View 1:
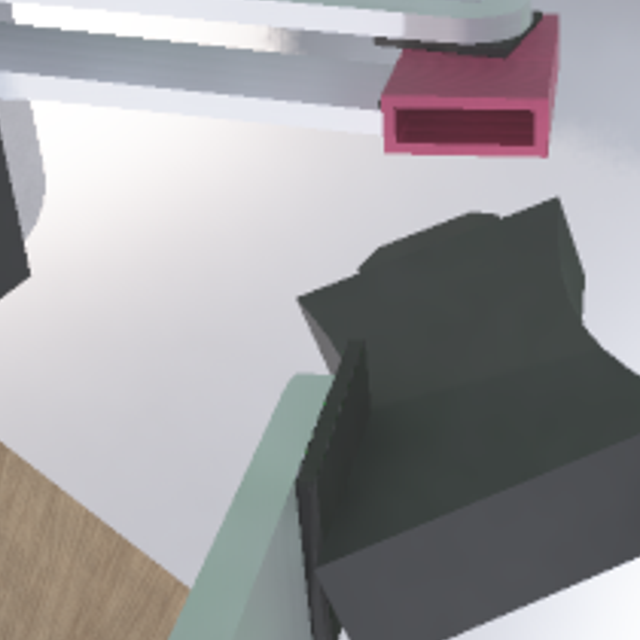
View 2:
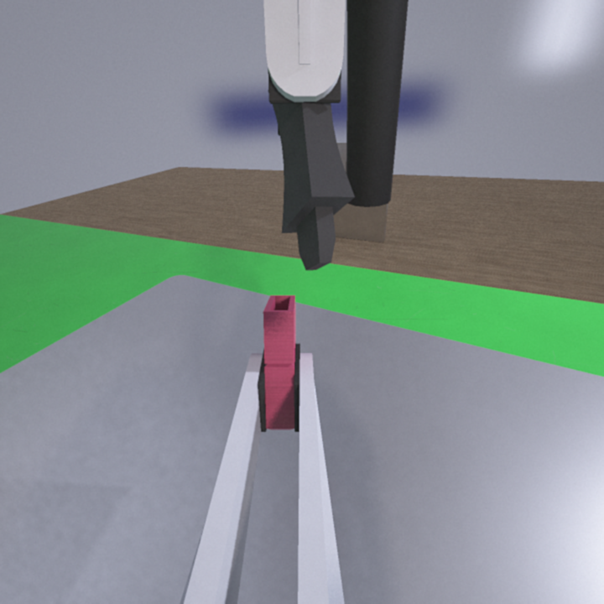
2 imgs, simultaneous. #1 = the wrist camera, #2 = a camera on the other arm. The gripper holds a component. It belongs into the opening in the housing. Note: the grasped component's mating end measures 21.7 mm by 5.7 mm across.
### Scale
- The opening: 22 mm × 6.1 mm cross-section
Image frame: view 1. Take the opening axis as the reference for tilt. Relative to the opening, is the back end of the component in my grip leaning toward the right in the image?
Yes
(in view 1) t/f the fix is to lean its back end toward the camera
false
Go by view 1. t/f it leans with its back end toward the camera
true
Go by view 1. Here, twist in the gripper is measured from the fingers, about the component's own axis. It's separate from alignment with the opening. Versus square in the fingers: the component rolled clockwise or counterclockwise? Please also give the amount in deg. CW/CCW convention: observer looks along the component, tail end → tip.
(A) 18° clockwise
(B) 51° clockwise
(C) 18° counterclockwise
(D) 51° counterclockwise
C
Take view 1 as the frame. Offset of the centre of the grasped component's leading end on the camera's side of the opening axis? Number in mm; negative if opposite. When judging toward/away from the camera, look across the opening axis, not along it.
-13.7
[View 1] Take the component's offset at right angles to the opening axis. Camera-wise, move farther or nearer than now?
Nearer
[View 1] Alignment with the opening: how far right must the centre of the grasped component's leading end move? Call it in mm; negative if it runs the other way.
0.4
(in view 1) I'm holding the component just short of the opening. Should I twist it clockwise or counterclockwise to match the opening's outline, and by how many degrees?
Clockwise, 17 degrees.
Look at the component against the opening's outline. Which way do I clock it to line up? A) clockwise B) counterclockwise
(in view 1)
A
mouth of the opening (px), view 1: [465, 126]
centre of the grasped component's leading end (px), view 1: [428, 240]
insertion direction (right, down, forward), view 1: [0.03, -0.43, 0.90]
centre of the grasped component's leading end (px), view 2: [317, 266]
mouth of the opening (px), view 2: [281, 302]
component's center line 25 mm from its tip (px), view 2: [310, 194]
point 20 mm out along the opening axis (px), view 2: [280, 246]
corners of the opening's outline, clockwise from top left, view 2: [275, 296], [290, 296], [288, 310], [269, 310]
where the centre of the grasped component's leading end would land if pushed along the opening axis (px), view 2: [317, 305]
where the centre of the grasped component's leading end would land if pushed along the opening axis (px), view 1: [440, 200]
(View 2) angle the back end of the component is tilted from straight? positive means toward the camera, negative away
-16°
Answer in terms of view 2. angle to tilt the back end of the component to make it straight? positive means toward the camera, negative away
+16°
